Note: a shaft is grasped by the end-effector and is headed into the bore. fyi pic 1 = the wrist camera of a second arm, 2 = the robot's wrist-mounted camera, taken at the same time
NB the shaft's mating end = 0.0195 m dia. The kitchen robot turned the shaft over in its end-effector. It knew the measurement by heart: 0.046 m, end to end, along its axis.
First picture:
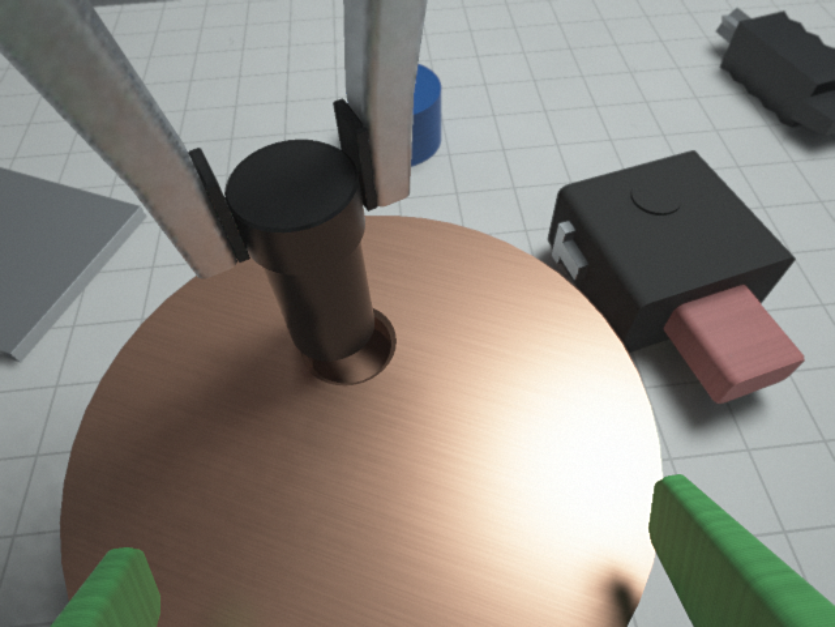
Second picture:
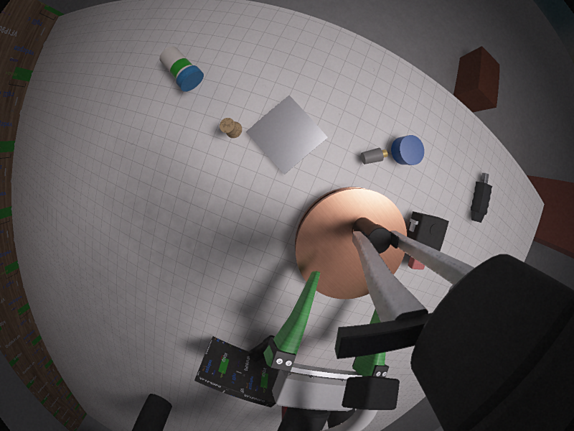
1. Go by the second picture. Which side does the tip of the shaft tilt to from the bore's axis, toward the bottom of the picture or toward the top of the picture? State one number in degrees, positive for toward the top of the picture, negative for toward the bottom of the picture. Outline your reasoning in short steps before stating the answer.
Tip at [361, 226]
30 mm back along its center line: [372, 235]
If it were straight, that would be at [372, 235]
The difference has a component of 0.0 px toward the top of the picture
At about 1.11 px/mm, that's 0.0 / 1.11 = 0.0 mm
Its tail end leans asin(0.0 / 30) = 0° that way
Answer: 0
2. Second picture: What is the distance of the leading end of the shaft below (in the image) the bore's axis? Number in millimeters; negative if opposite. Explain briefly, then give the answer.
Tip at [361, 226], bore at [362, 229]
Gap along the axis ≈ 1.6 mm
Pushed straight in, it lands at [361, 225]
Its miss has a component of 4.0 px toward the top of the picture
Scale that way ≈ 0.97 px/mm
Offset = 4.0 / 0.97 = 4.1 mm
Answer: -4.1
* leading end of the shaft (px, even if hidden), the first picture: [333, 329]
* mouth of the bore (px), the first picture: [348, 342]
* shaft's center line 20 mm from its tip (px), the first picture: [318, 276]
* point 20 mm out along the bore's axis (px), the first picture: [335, 291]
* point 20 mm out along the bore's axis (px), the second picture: [369, 235]
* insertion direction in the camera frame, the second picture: [0.00, -0.22, 0.98]
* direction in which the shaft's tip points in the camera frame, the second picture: [0.00, -0.22, 0.98]
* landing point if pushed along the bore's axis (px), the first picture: [334, 332]
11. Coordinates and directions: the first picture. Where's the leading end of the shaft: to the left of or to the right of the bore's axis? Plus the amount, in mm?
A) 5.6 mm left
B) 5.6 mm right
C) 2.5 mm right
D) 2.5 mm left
D
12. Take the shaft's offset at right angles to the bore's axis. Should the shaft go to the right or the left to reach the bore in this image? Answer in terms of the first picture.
The right
